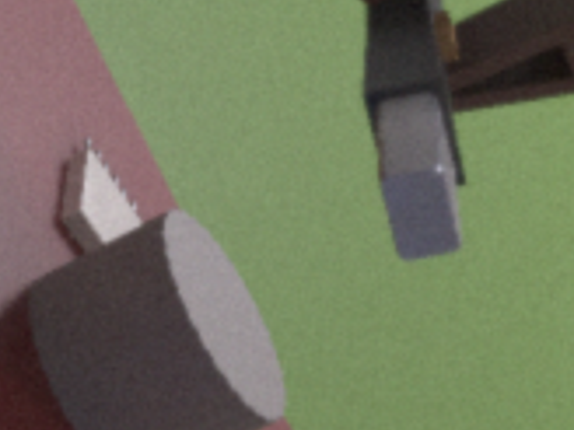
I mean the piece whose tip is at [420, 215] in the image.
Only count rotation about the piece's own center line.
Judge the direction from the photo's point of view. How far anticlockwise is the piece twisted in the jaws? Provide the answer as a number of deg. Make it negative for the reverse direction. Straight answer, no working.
-7
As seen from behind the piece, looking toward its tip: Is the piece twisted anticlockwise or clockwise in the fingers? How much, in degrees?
7° anticlockwise
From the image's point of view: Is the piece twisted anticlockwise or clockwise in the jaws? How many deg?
7° clockwise
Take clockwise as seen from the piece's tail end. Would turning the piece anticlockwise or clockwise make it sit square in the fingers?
Clockwise
